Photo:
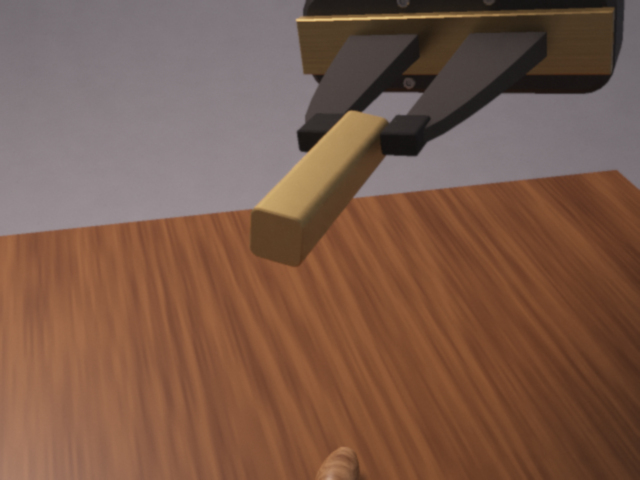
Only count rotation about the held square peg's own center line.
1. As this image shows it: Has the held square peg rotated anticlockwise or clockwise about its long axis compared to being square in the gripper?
clockwise
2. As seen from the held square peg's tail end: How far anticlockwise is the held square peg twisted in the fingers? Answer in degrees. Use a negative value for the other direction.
12
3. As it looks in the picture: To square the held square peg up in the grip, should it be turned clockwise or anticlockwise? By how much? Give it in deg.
12° anticlockwise
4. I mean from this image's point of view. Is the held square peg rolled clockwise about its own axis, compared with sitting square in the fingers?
yes
